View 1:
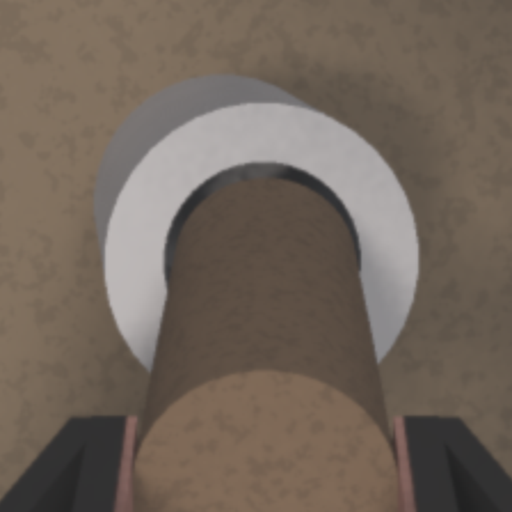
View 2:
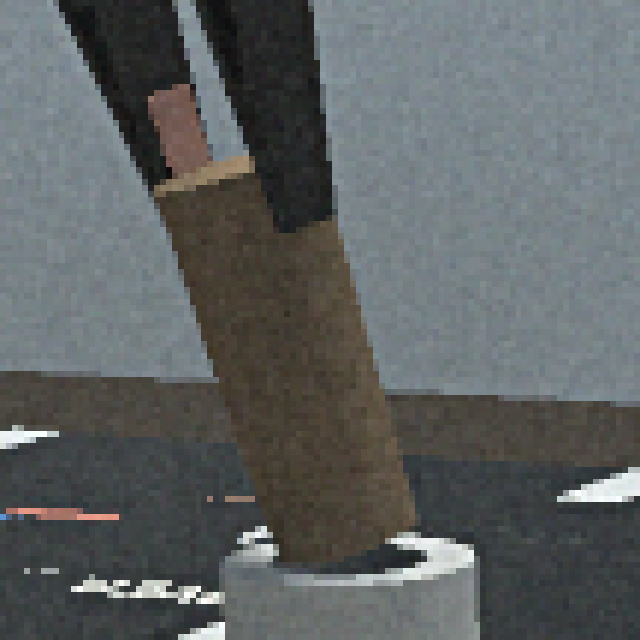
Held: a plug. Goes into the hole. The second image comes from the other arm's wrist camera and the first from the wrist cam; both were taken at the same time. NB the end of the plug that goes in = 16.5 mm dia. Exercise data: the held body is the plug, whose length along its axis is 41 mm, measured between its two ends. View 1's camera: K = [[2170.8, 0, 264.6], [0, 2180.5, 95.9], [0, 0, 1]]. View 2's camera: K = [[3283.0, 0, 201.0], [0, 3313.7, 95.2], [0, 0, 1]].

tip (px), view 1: x=265, y=263
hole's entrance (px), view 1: x=262, y=261
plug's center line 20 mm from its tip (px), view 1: x=265, y=363
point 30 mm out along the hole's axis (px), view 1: x=304, y=320
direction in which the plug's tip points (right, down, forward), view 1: [0.00, -0.30, 0.96]
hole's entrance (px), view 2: x=348, y=559
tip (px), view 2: x=347, y=539
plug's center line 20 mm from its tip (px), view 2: x=292, y=357
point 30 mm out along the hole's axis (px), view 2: x=336, y=271
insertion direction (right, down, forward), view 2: [0.04, 1.00, 0.06]
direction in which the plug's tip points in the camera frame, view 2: [0.29, 0.95, 0.08]
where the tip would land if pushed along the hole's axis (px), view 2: x=348, y=559
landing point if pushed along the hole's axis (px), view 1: x=262, y=260
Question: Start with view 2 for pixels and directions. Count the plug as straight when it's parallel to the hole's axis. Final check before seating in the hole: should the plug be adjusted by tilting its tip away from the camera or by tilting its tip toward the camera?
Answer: It should be adjusted by tilting its tip 2.2° toward the camera.
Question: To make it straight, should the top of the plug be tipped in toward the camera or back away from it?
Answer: It should be tipped 2.2 degrees back away from the camera.
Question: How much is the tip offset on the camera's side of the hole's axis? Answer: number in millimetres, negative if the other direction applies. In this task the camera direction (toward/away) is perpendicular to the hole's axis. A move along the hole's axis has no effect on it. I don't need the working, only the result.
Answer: 0.0
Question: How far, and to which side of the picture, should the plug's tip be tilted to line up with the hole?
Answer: 14.4° to the left
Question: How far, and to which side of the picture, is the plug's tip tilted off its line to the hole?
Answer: 14.4° to the right
